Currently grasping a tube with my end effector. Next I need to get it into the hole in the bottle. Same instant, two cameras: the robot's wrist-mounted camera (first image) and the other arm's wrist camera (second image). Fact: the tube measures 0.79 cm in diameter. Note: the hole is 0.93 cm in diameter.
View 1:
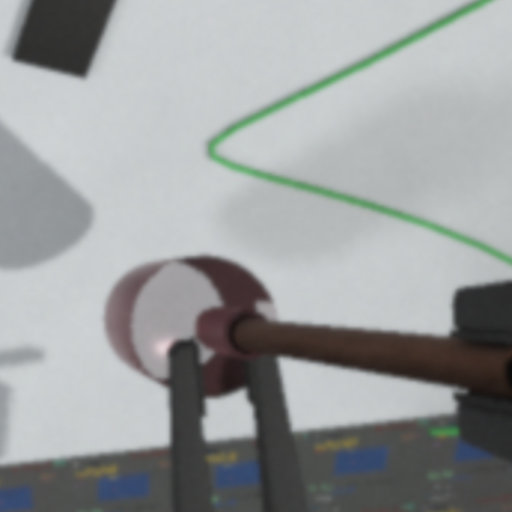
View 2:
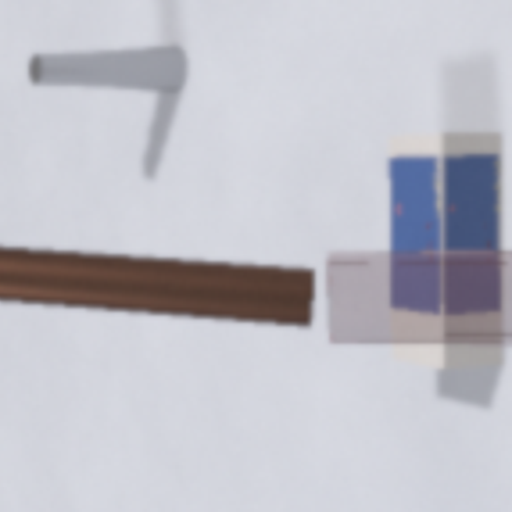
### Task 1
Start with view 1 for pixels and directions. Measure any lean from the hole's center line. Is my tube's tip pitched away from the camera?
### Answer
No.
